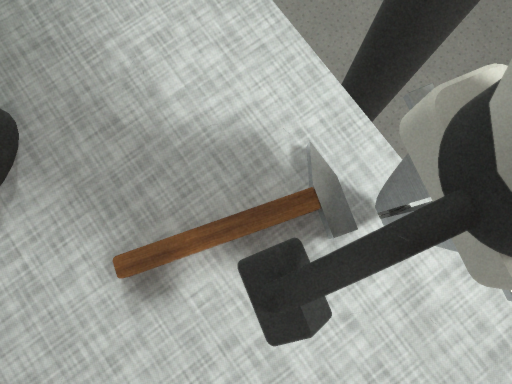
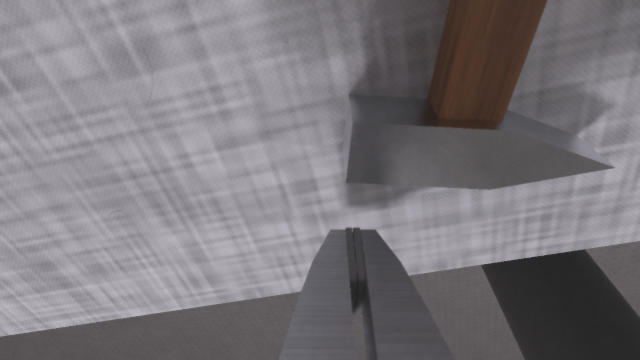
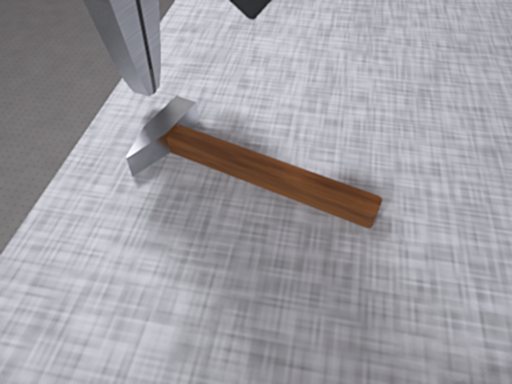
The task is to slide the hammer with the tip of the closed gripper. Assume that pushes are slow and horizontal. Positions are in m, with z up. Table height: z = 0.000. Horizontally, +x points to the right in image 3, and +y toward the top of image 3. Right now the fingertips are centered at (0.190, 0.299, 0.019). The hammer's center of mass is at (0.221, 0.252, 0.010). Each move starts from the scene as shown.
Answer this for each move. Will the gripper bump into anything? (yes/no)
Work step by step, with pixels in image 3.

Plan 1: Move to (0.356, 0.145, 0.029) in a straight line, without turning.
Path of the gripper's tip: (146, 91) to (377, 228)
Height above the table: 0.019 m to 0.029 m
After 0.021 m, a finger hits the hammer at (169, 102).
Answer: yes

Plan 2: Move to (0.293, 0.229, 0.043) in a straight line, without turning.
Path of the gripper's tip: (146, 91) to (268, 120)
Height above the table: 0.019 m to 0.043 m
Nothing is in the way.
Answer: no

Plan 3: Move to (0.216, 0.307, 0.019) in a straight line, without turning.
Path of the gripper's tip: (146, 91) to (178, 85)
Height above the table: 0.019 m to 0.019 m
Nothing is in the way.
Answer: no
